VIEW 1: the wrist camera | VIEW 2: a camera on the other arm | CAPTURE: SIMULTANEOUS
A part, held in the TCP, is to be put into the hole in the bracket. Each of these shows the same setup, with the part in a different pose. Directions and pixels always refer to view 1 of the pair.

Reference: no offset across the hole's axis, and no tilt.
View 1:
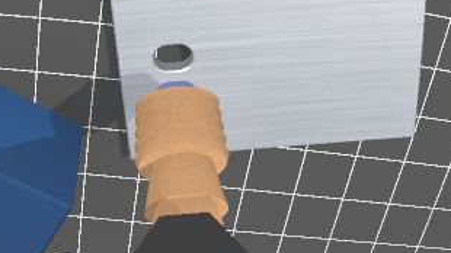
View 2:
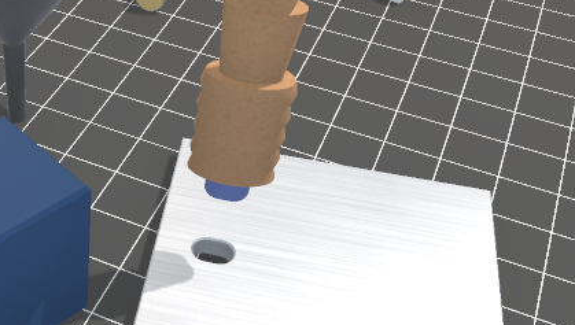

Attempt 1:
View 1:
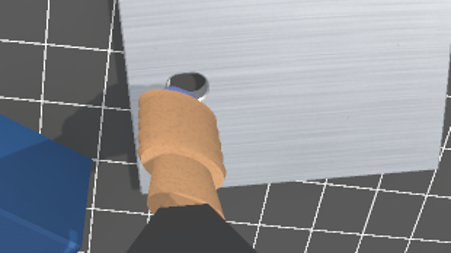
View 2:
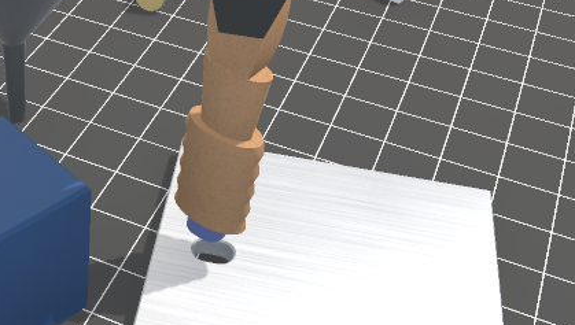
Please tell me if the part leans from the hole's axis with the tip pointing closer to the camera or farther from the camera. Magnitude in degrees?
0 degrees
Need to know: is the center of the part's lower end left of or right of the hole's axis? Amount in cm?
Left, 0.28 cm
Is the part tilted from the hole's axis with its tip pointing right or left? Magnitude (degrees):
0 degrees
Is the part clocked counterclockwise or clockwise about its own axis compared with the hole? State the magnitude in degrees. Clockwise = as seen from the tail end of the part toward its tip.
Clockwise, 28 degrees

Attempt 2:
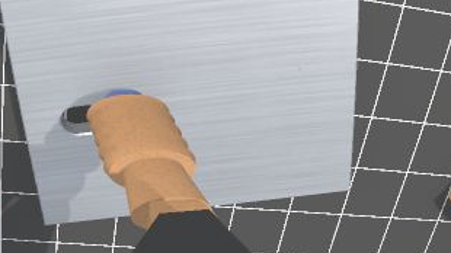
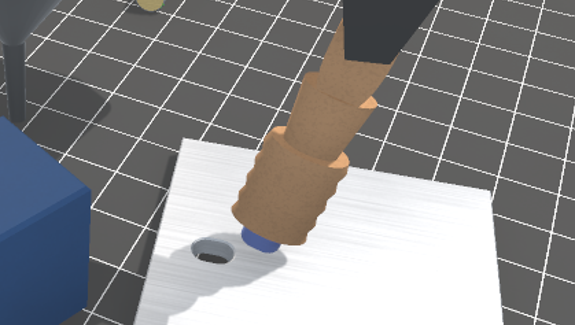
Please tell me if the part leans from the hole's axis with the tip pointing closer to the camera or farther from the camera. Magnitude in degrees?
Farther, 1 degree
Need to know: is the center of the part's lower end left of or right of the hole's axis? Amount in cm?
Right, 0.99 cm
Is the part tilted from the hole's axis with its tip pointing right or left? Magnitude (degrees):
Left, 9 degrees
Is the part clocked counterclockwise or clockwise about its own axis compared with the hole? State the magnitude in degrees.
Clockwise, 11 degrees

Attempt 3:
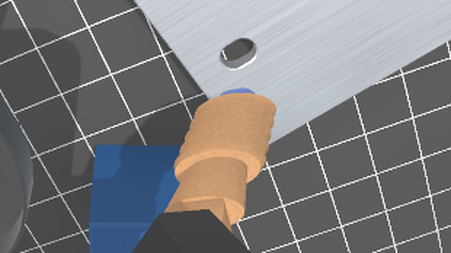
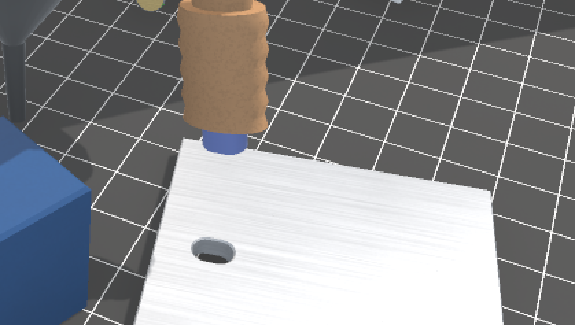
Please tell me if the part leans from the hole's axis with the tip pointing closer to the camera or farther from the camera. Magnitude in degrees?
Farther, 5 degrees
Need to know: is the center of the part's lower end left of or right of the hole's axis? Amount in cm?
Left, 0.31 cm
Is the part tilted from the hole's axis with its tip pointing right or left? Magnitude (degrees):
Right, 13 degrees
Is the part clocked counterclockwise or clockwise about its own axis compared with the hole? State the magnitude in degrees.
Clockwise, 18 degrees

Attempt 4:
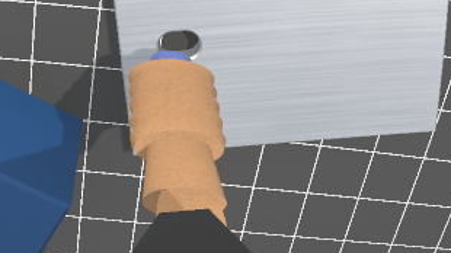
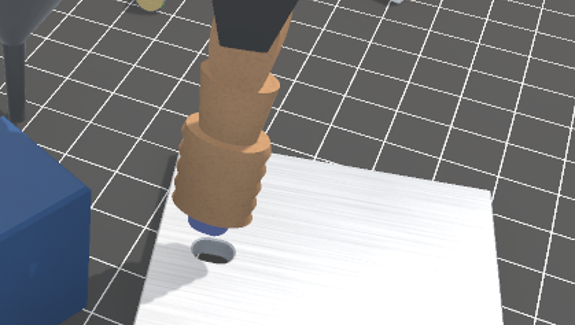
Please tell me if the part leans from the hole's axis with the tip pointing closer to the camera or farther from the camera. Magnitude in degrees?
Closer, 8 degrees
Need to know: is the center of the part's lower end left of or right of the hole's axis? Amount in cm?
Left, 0.25 cm
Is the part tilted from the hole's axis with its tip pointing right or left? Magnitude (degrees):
Left, 1 degree
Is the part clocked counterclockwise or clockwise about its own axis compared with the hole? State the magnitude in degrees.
Clockwise, 11 degrees

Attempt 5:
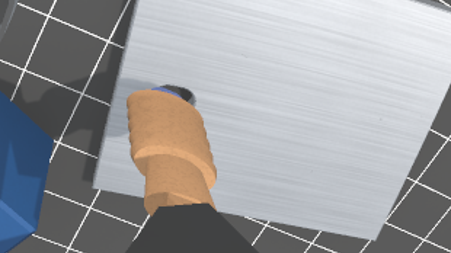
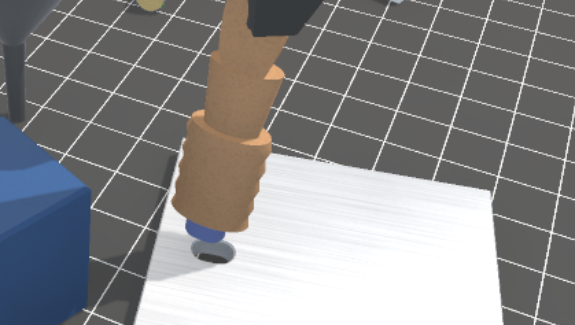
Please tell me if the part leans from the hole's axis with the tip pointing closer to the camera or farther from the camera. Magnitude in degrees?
Farther, 2 degrees
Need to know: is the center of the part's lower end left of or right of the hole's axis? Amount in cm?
Left, 0.24 cm
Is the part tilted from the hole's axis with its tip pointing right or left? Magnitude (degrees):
Left, 3 degrees
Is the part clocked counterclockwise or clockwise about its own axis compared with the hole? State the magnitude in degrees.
Clockwise, 13 degrees
